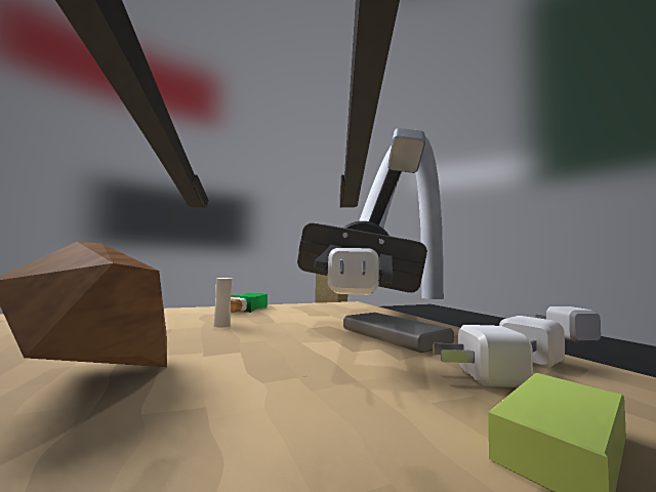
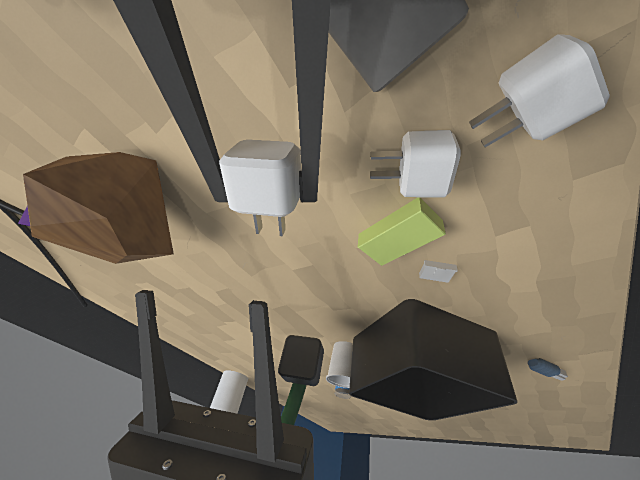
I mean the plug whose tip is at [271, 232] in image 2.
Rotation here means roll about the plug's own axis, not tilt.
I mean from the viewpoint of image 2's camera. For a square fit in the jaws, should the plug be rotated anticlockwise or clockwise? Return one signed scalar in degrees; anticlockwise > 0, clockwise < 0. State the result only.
10
